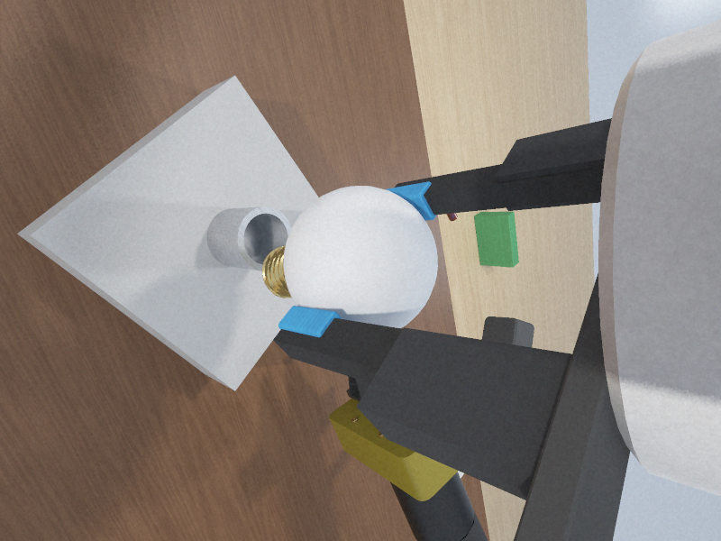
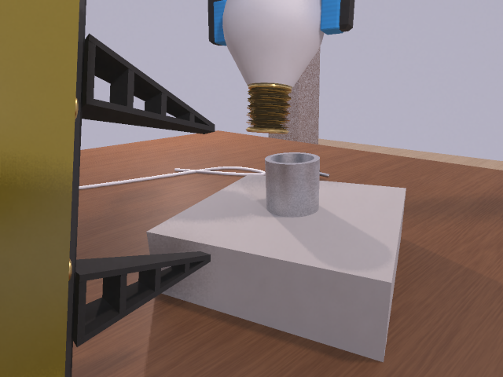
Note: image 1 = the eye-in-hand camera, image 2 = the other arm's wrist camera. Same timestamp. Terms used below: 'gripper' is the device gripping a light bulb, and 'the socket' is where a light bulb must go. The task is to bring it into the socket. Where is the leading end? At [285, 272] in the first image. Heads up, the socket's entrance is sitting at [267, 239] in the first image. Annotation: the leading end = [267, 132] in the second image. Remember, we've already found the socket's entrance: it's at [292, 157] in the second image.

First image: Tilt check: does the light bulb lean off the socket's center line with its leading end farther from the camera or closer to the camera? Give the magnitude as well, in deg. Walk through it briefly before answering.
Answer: Leading end at [285, 272]
50 mm back along its center line: [346, 264]
If it were straight, that would be at [358, 282]
The difference has a component of 12.2 px closer to the camera
At about 1.75 px/mm, that's 12.2 / 1.75 = 7.0 mm
Its back end leans asin(7.0 / 50) = 8° that way, so its leading end points farther from the camera
Final answer: farther, 8°
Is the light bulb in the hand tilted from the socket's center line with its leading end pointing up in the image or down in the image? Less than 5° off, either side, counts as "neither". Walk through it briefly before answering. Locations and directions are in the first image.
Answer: Leading end at [285, 272]
50 mm back along its center line: [346, 264]
If it were straight, that would be at [358, 282]
The difference has a component of 16.6 px up in the image
At about 2.5 px/mm, that's 16.6 / 2.5 = 6.6 mm
Its back end leans asin(6.6 / 50) = 8° that way, so its leading end points down in the image
Final answer: down
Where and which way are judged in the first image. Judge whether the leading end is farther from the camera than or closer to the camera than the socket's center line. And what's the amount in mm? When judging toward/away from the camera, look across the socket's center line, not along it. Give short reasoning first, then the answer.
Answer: The first image: leading end at [285, 272], socket at [267, 239]
The second image: leading end at [267, 132], socket at [292, 157]
Let g be the gap along the axis, d the offset away from the first image's camera, and s the offset downward in the first image
s ≈ 15.6 mm
In the first image it looks 9.1 mm out along the axis: 0.55 g + 0.83 d - 0.06 s = 9.1
In the second image it looks 15.1 mm out along the axis: 0.98 g - 0.21 d - 0.07 s = 15.1
Solving: g = 16.7 mm, d = 1.0 mm
Final answer: farther, 1.0 mm
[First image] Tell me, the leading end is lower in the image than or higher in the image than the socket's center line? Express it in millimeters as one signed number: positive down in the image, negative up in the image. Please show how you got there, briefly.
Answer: Leading end at [285, 272], socket at [267, 239]
Gap along the axis ≈ 16.8 mm
Pushed straight in, it lands at [265, 269]
Its miss has a component of 30.1 px down in the image
Scale that way ≈ 1.92 px/mm
Offset = 30.1 / 1.92 = 15.7 mm
Final answer: 15.7
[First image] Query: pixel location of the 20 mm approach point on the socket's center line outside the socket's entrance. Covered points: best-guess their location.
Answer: [290, 240]
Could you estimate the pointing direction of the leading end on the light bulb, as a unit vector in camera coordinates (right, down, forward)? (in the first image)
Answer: [-0.64, 0.07, 0.77]
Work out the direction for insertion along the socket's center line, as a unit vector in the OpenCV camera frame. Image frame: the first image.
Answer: [-0.73, -0.07, 0.68]
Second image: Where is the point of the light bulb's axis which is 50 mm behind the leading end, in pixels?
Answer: [272, 42]
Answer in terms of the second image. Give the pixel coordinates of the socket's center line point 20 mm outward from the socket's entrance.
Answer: [291, 125]
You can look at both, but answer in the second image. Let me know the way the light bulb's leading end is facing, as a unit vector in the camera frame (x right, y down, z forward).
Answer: [-0.05, 0.99, 0.14]
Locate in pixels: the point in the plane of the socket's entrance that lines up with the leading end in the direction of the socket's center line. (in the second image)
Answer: [268, 160]
